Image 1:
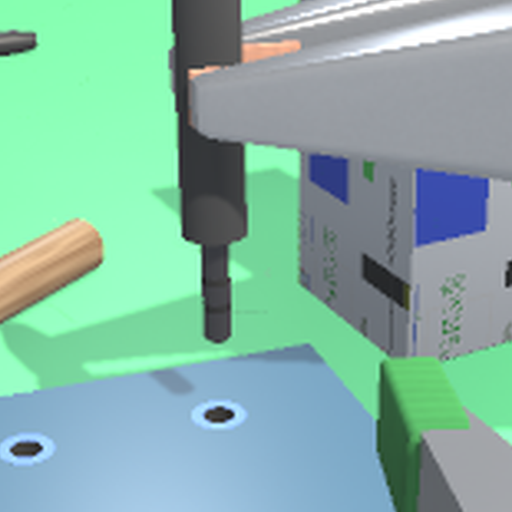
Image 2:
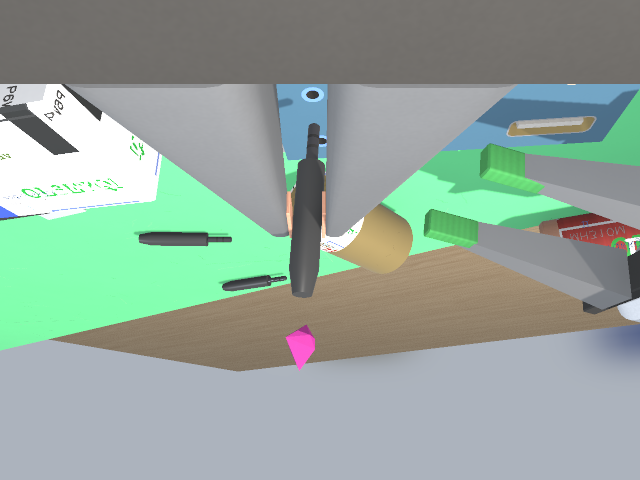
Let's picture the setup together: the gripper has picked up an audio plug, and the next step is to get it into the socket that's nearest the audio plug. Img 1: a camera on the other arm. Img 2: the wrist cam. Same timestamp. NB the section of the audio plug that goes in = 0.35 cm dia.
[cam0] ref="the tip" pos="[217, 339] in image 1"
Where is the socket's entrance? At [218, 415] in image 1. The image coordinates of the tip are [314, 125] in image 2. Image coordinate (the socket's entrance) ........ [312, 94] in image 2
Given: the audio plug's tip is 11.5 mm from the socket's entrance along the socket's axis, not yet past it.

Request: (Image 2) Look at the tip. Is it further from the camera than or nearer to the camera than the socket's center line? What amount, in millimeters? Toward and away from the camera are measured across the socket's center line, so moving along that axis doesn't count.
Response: 0.0 mm
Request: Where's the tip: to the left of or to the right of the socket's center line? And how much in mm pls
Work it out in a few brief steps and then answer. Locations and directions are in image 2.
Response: Tip at [314, 125], socket at [312, 94]
Gap along the axis ≈ 11.5 mm
Pushed straight in, it lands at [314, 94]
Its miss has a component of 1.8 px to the right
Scale that way ≈ 3.23 px/mm
Offset = 1.8 / 3.23 = 0.6 mm
Answer: 0.6 mm right
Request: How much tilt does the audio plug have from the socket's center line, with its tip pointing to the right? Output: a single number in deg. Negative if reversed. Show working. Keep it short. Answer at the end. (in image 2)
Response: Tip at [314, 125]
50 mm back along its center line: [302, 284]
If it were straight, that would be at [313, 284]
The difference has a component of 10.5 px to the left
At about 3.82 px/mm, that's 10.5 / 3.82 = 2.7 mm
Its tail end leans asin(2.7 / 50) = 3° that way, so its tip points to the right
Answer: 3
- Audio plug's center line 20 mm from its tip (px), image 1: [212, 186]
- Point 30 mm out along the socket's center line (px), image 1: [213, 199]
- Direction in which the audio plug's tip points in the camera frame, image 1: [0.04, 0.96, 0.27]
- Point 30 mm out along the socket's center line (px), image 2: [312, 179]
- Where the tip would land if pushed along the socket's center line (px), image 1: [219, 417]
